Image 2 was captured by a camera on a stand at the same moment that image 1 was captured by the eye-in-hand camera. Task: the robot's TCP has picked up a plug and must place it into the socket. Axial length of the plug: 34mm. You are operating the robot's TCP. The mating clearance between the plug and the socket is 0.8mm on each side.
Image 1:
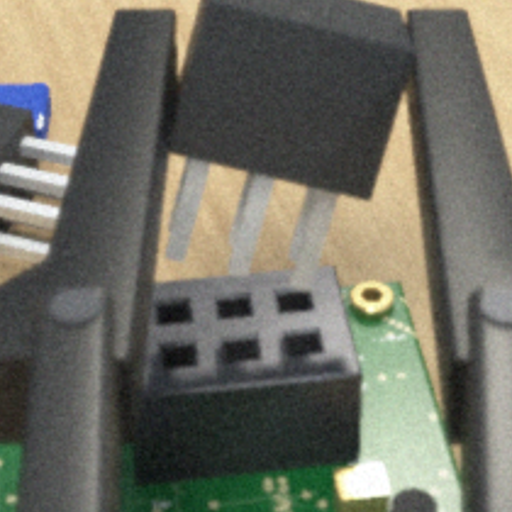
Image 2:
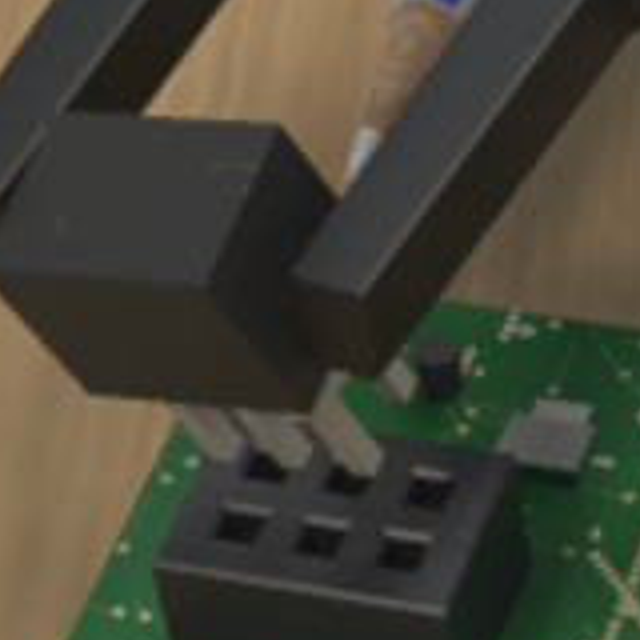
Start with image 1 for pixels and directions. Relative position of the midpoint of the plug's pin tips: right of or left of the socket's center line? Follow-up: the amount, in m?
0.0002 m right
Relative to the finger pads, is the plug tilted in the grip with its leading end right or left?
left
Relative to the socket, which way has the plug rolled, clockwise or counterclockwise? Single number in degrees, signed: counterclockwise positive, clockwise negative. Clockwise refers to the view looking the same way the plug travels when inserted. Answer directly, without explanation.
-8
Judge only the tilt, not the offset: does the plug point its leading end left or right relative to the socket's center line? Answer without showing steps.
left
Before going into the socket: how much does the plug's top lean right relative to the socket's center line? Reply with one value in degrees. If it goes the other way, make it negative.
16
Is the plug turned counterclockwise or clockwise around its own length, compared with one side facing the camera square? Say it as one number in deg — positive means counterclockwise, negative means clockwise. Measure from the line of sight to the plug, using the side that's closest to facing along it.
7
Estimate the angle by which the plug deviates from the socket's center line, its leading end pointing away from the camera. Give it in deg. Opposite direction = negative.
-15
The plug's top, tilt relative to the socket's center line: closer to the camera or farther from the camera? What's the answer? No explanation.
farther
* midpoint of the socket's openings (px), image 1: [237, 326]
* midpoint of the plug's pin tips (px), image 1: [237, 256]
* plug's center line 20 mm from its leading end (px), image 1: [279, 111]
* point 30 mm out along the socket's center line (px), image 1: [234, 137]
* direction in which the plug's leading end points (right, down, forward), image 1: [-0.26, 0.94, 0.24]
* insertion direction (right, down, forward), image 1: [0.00, 0.87, 0.49]
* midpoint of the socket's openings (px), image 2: [333, 506]
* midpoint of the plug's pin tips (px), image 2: [314, 419]
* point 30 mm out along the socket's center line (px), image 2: [287, 268]
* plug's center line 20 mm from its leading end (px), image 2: [206, 292]
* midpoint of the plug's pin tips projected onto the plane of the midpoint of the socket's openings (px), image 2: [331, 507]
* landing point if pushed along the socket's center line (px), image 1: [238, 325]
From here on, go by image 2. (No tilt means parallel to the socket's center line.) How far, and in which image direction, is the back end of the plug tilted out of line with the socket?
21° to the left
